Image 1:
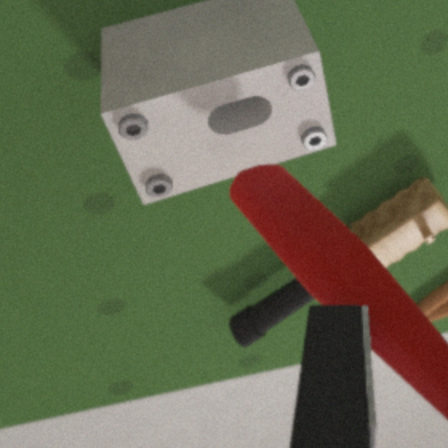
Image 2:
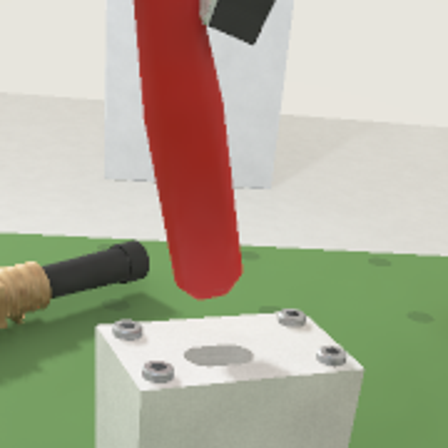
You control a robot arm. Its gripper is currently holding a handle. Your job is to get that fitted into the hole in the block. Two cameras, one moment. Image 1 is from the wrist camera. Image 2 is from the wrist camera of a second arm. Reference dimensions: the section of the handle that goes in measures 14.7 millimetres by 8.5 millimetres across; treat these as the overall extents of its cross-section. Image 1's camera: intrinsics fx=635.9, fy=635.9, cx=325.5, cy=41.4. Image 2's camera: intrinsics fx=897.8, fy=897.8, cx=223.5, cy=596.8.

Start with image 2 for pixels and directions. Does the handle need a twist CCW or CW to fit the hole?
It needs a 12.9° twist CCW.

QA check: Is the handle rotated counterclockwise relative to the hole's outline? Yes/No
No

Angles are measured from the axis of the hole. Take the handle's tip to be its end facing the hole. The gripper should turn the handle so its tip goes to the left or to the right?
So the tip goes to the left.

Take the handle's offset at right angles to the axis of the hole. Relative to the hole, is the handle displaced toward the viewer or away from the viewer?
Away from the viewer

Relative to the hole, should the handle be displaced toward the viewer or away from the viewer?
Toward the viewer

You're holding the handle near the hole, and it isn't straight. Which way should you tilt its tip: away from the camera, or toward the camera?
toward

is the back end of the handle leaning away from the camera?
no

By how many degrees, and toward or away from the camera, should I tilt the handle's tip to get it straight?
17.3 degrees, toward the camera.

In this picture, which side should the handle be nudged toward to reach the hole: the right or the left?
It should be nudged toward the right.
